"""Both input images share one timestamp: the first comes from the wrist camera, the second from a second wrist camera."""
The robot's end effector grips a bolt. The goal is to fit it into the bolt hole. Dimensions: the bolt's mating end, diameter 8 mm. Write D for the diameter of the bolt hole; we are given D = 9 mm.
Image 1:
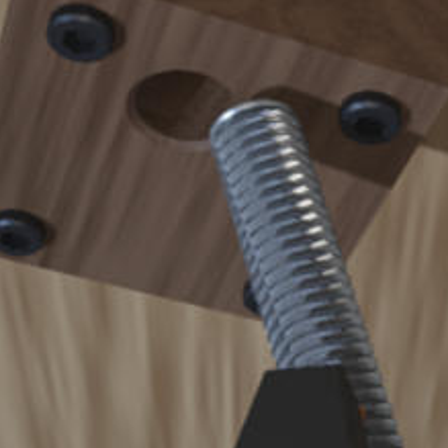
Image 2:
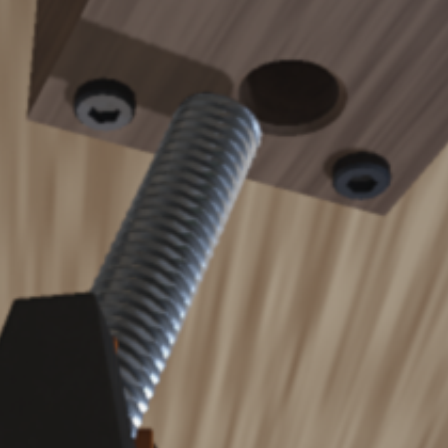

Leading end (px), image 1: (252, 126)
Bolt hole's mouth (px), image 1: (185, 112)
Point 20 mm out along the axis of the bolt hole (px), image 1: (160, 295)
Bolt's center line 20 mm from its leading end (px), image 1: (312, 318)
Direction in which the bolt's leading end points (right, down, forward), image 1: [-0.30, -0.83, 0.47]
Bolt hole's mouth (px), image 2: (288, 99)
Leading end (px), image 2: (219, 123)
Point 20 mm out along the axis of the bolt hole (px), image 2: (295, 285)
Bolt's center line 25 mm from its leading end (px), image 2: (123, 335)
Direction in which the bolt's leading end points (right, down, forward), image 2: [0.30, -0.71, 0.63]
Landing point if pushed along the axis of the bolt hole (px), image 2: (219, 103)
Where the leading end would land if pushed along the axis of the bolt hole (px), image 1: (254, 107)

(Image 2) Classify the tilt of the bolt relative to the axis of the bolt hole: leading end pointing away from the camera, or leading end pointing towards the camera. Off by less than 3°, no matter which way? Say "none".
Away

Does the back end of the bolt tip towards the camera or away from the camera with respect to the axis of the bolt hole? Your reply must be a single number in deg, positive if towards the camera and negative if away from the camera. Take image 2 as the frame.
+7

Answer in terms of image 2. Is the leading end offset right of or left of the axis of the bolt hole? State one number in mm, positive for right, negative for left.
-6.2

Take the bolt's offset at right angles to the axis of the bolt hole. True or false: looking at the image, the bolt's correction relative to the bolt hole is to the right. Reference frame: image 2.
True

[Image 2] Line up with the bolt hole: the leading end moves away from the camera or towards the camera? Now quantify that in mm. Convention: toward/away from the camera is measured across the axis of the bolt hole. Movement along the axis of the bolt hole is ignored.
Towards, 0.4 mm

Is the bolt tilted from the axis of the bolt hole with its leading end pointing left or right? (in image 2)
Right

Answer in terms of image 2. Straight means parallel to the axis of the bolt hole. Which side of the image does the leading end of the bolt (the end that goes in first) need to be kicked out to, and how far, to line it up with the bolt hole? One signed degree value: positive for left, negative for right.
17°

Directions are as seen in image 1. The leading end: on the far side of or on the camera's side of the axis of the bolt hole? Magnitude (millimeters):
Camera's side, 1.8 mm

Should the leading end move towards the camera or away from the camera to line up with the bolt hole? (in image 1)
Away
